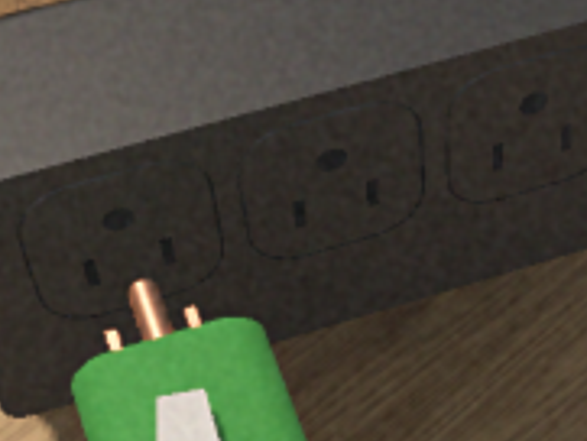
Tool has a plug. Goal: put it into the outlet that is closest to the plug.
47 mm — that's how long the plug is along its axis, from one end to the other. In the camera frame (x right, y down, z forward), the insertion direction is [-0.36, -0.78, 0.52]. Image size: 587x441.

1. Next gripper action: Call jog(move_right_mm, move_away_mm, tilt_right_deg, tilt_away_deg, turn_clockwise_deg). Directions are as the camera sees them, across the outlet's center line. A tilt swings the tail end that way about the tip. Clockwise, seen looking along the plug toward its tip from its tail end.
jog(0.0, 0.1, 0, 0, 0)
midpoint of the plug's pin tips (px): (147, 310)
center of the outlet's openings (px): (124, 242)
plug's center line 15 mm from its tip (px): (173, 385)
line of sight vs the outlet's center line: 51°
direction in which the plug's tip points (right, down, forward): [-0.37, -0.78, 0.51]
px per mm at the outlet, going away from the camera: 4.0
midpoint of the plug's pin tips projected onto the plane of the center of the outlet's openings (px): (124, 242)
